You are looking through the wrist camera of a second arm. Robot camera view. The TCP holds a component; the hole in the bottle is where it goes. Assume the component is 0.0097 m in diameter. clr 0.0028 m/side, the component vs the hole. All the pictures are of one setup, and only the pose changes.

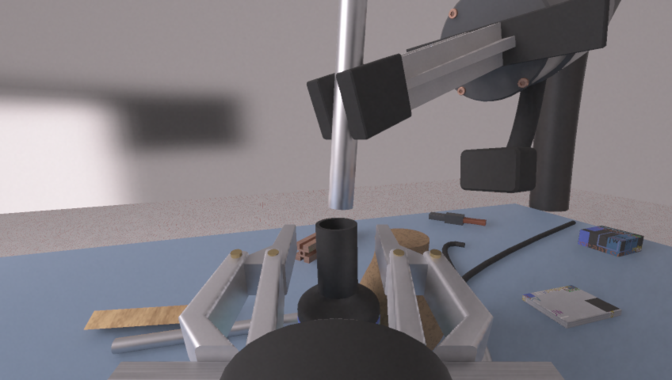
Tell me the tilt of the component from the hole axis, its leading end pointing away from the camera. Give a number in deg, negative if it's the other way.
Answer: -1.1
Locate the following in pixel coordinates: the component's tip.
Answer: (340, 206)
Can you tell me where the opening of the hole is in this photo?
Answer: (336, 223)
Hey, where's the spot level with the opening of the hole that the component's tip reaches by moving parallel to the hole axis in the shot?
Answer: (341, 235)
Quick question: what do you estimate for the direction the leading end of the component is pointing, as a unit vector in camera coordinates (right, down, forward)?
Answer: [-0.06, 0.98, 0.18]

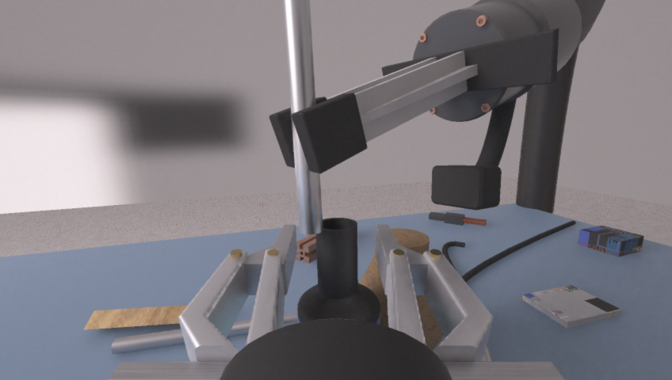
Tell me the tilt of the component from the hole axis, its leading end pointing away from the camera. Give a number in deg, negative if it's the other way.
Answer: -2.0
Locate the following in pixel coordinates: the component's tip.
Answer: (311, 230)
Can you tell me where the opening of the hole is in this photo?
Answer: (336, 223)
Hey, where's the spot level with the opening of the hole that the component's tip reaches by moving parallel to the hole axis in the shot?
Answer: (311, 231)
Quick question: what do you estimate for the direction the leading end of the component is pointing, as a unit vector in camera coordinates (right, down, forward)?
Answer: [0.05, 0.98, 0.17]

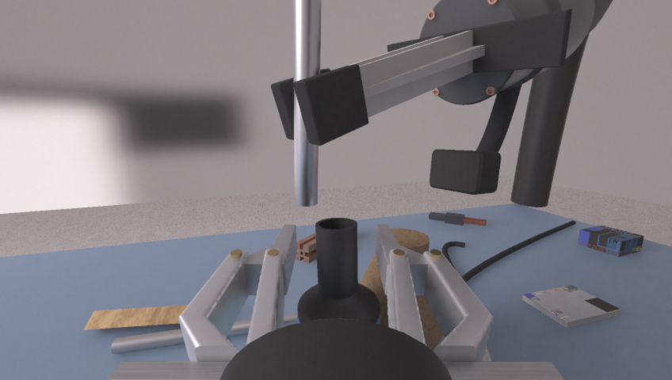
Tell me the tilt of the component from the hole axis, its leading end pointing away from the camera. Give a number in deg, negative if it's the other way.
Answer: 4.6
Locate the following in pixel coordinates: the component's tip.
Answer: (306, 202)
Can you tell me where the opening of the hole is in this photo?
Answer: (336, 223)
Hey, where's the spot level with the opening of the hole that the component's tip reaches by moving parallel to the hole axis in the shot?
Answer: (307, 228)
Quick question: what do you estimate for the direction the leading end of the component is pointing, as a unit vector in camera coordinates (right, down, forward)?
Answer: [-0.04, 0.96, 0.27]

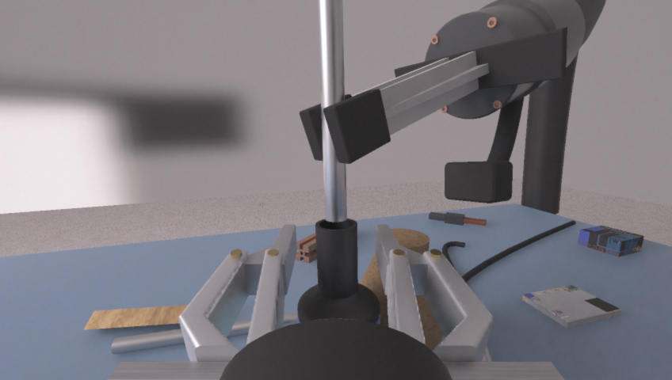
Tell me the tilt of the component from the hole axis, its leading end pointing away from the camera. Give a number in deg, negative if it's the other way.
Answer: 0.0
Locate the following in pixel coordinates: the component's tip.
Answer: (336, 218)
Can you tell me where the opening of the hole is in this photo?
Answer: (336, 223)
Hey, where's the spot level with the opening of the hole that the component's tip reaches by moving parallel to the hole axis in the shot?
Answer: (336, 223)
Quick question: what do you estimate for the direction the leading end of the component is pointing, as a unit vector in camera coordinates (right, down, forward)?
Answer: [0.03, 0.98, 0.20]

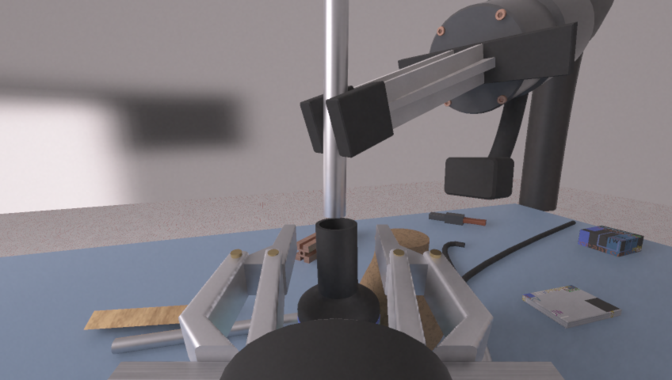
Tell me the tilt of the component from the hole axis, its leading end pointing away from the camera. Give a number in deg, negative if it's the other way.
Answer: -3.6
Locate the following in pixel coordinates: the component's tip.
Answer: (334, 215)
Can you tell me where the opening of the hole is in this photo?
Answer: (336, 223)
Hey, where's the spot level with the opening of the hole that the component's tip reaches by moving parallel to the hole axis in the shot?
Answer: (334, 226)
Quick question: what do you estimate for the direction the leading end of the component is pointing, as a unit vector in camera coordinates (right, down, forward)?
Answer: [-0.01, 0.99, 0.14]

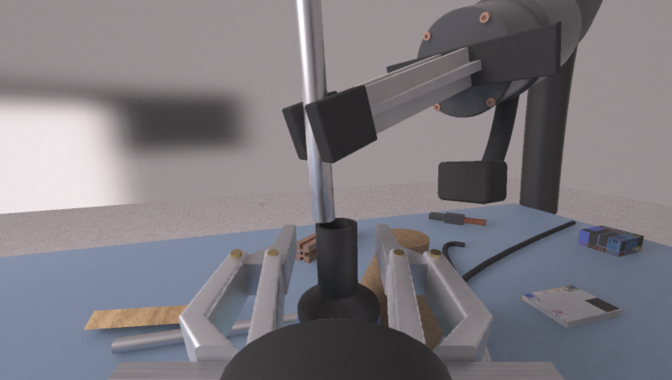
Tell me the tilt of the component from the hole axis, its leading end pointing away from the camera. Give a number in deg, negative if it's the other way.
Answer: 0.8
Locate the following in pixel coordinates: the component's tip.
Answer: (324, 219)
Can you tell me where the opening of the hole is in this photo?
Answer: (336, 223)
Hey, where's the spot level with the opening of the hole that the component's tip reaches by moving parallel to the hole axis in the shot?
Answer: (324, 227)
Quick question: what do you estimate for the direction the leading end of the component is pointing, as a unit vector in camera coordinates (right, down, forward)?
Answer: [0.06, 0.97, 0.22]

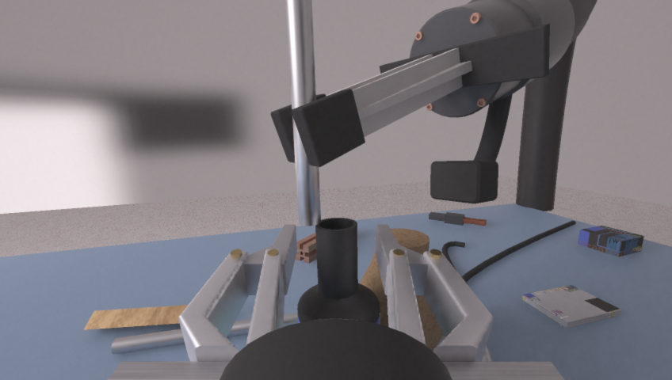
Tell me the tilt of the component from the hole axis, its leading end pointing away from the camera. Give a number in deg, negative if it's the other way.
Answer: 1.1
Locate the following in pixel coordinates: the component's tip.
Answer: (309, 222)
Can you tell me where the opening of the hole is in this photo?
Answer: (336, 223)
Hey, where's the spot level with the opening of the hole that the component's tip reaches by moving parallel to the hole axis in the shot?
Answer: (310, 226)
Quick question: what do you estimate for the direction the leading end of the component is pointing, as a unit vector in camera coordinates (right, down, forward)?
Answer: [0.03, 0.98, 0.22]

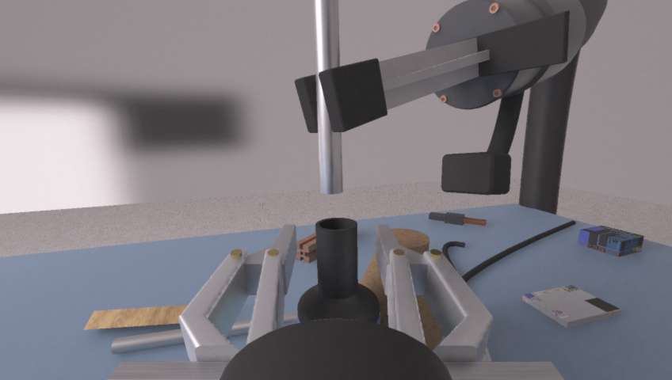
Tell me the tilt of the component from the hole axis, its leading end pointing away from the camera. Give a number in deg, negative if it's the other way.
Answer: 0.0
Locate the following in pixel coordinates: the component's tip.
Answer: (331, 191)
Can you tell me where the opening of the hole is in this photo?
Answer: (336, 223)
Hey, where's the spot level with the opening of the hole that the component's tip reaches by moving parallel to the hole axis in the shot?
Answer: (332, 224)
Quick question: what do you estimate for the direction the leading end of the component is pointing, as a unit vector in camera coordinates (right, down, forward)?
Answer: [0.03, 0.98, 0.20]
